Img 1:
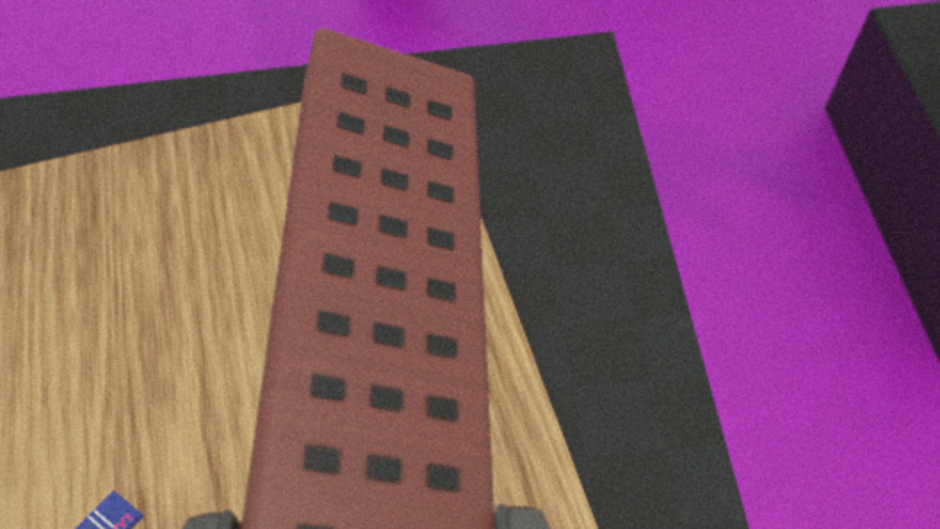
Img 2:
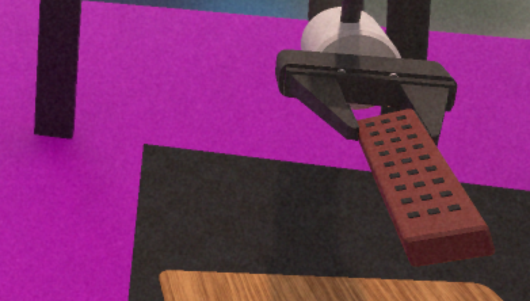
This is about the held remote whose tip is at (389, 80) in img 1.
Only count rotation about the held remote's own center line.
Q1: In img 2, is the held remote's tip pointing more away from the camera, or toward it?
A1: Toward
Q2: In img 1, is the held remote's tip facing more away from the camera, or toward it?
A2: Away
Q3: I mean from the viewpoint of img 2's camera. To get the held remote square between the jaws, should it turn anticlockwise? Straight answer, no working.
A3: No
